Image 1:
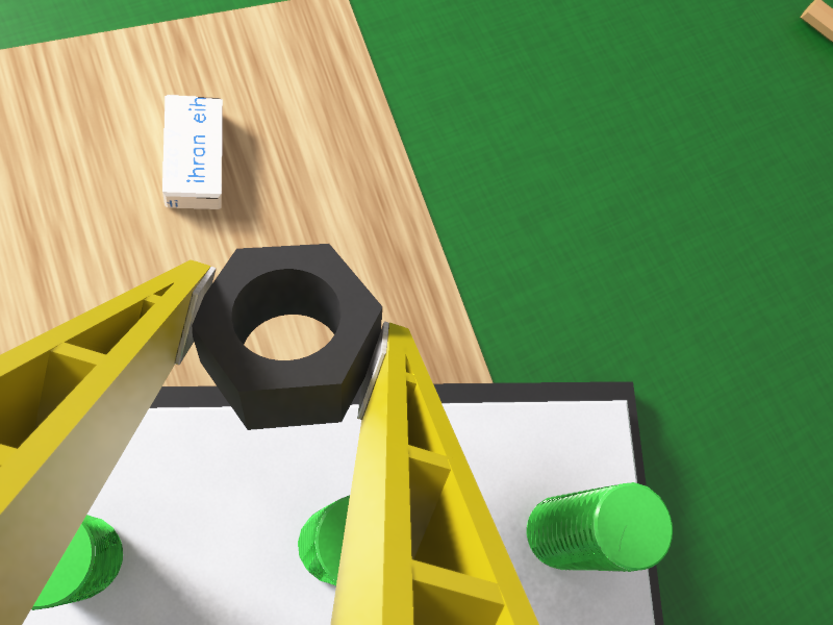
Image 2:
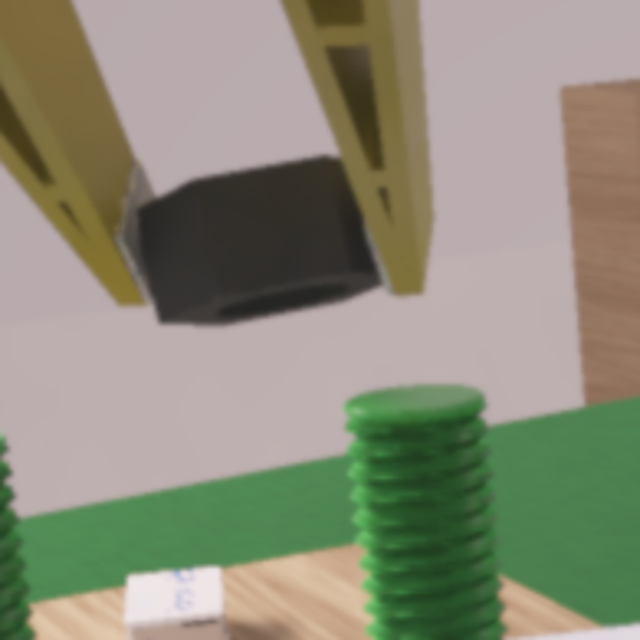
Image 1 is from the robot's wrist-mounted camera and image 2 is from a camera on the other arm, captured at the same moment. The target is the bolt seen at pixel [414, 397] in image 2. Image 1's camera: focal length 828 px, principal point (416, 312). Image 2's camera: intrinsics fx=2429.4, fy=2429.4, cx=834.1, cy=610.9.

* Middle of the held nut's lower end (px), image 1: (291, 356)
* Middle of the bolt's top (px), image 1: (361, 540)
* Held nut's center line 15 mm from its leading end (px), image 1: (287, 318)
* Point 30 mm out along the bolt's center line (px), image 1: (386, 536)
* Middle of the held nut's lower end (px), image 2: (285, 300)
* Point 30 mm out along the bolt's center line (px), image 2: (391, 173)
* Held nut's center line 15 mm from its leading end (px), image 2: (261, 200)
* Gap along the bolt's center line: 0.0089 m
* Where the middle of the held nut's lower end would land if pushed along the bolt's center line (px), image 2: (291, 360)
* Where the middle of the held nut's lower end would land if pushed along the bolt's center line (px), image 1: (288, 365)
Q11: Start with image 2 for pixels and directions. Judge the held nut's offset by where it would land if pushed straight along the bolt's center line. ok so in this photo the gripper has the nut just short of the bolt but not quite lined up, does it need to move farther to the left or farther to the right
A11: farther to the right
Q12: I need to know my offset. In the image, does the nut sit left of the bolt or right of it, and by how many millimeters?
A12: Left of it, 16.4 mm
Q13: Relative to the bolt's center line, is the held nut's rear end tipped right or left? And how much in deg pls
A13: Left, 7 deg
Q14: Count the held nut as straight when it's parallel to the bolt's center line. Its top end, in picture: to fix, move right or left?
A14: right
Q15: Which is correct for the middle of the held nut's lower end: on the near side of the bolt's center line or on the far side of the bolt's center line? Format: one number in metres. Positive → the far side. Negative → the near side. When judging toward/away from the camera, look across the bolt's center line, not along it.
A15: 0.0369
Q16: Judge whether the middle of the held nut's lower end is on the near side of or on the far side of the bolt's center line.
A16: Far side
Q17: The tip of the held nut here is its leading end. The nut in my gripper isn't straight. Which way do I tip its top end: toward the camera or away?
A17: Toward the camera.
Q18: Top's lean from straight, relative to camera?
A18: 16° away from the camera.
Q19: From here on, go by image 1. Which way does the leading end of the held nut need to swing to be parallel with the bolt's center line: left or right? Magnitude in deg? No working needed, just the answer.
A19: Left, 7 deg
